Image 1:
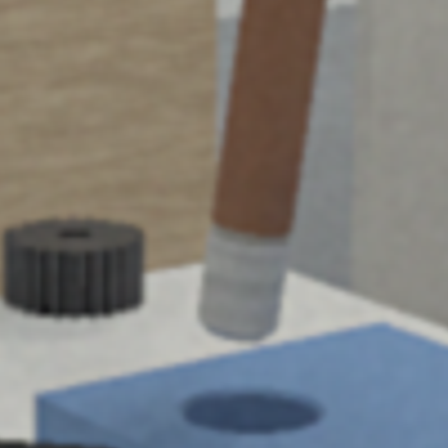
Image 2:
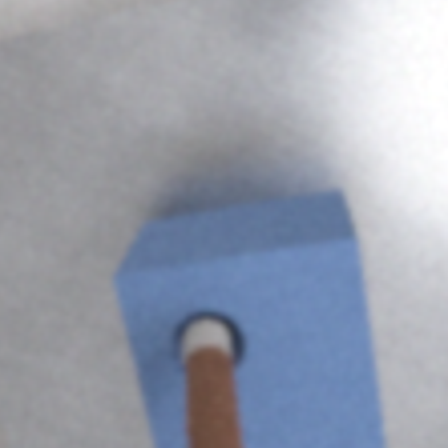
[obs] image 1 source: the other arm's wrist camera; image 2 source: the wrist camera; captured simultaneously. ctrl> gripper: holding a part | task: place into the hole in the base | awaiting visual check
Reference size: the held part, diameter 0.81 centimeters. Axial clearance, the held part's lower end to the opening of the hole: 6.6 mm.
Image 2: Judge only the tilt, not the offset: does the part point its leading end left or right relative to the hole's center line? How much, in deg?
7.0° left
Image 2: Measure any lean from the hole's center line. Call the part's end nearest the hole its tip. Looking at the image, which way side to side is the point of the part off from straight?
Left
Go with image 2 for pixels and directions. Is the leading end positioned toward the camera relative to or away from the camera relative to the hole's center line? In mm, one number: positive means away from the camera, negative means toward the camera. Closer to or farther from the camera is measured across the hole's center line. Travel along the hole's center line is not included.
-4.1
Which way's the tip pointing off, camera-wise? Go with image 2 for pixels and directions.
Toward the camera.
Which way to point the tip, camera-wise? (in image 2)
Away from the camera.
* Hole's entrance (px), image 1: [251, 410]
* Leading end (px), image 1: [235, 332]
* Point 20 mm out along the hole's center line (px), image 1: [253, 207]
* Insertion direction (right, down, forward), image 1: [0.00, 0.98, 0.18]
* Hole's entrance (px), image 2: [208, 346]
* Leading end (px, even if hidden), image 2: [206, 338]
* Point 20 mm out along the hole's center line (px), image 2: [199, 390]
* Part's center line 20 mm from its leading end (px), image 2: [210, 392]
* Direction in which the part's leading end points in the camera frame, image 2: [-0.01, -0.52, 0.85]
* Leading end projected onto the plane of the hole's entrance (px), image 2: [209, 325]
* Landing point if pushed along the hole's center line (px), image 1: [235, 397]
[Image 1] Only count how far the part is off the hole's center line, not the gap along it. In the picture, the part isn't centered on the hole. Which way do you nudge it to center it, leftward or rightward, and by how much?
Rightward, 1.6 mm
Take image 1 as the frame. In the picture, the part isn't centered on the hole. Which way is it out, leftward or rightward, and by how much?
Leftward, 1.6 mm
